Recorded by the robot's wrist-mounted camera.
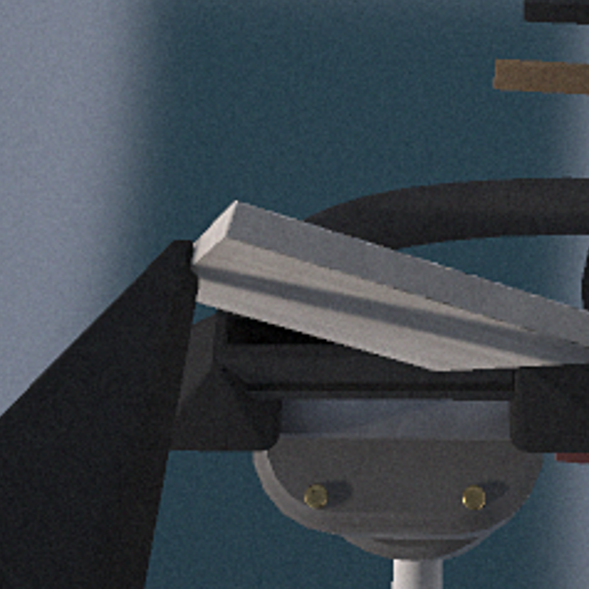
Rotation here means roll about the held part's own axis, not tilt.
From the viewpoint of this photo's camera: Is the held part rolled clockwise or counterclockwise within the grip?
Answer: clockwise
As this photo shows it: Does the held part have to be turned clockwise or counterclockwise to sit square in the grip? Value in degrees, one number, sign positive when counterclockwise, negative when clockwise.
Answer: 13
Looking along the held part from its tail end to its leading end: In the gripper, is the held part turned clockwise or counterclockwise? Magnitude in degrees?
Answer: clockwise, 13°
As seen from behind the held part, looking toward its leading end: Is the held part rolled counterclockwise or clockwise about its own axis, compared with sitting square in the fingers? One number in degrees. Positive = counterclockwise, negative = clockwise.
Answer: -13
